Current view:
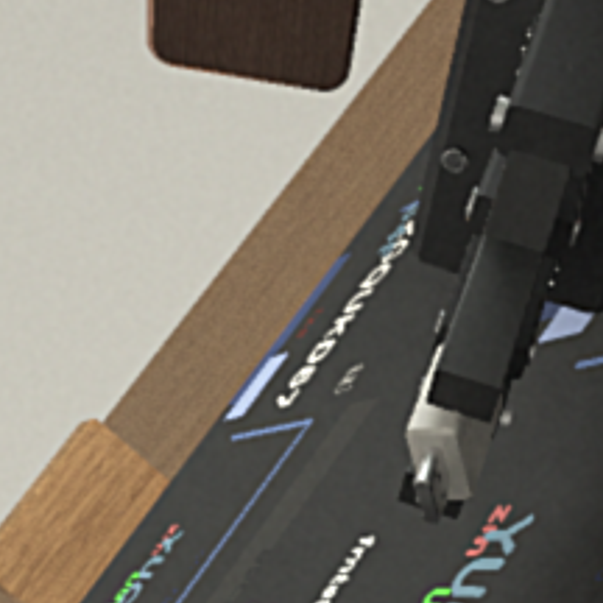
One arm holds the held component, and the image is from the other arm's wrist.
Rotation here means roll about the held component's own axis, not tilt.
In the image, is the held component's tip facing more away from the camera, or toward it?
Toward
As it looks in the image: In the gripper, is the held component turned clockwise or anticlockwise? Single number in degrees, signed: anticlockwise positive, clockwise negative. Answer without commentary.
24
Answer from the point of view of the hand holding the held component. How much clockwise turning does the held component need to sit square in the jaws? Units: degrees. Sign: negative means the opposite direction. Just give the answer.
-24
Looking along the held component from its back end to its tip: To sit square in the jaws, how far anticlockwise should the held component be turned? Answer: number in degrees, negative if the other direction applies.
24
